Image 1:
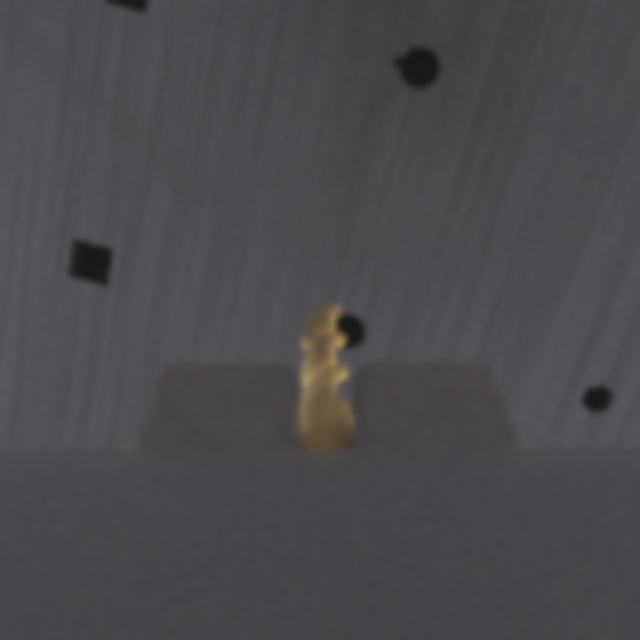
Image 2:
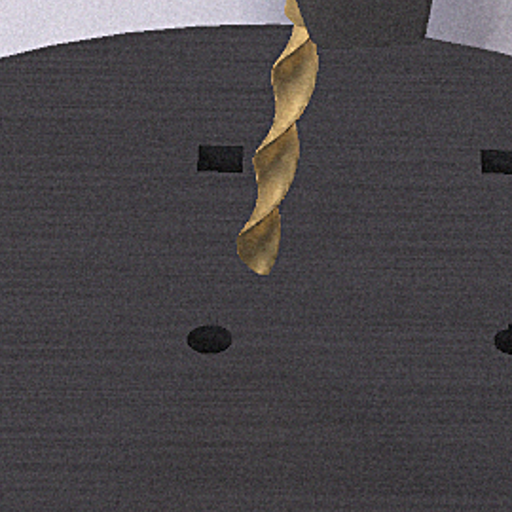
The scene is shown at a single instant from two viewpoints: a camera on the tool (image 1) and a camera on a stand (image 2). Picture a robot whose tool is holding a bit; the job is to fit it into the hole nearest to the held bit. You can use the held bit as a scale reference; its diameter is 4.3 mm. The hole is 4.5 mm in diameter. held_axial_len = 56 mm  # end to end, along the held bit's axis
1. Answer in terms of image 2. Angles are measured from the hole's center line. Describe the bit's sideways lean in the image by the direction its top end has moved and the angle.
Right, 9°

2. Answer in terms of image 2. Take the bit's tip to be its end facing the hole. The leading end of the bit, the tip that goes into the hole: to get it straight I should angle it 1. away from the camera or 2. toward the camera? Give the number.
2

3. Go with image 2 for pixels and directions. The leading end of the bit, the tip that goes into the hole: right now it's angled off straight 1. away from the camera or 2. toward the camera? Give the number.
1

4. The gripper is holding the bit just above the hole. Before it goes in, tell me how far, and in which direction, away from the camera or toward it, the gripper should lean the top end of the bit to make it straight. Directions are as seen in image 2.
4 degrees, away from the camera

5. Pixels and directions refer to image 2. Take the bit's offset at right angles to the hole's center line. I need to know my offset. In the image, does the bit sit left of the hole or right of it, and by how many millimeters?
Right of it, 4 mm

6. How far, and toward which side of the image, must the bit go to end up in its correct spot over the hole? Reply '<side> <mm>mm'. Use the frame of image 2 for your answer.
left 4mm

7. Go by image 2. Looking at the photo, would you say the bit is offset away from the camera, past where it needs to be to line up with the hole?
Yes
